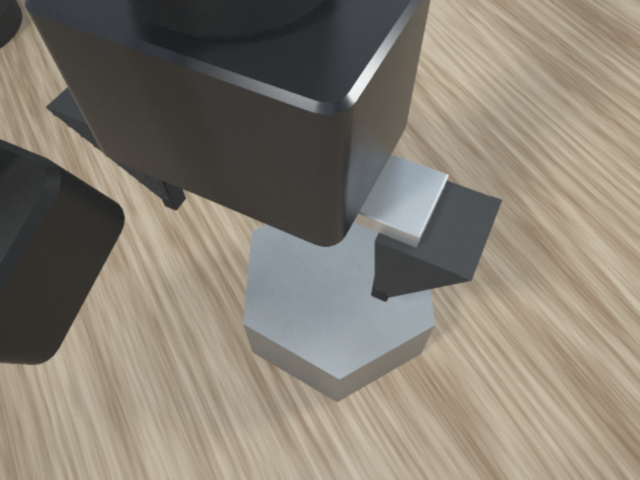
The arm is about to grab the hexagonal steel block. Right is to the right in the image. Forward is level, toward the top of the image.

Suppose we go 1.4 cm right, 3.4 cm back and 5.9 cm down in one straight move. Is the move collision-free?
No
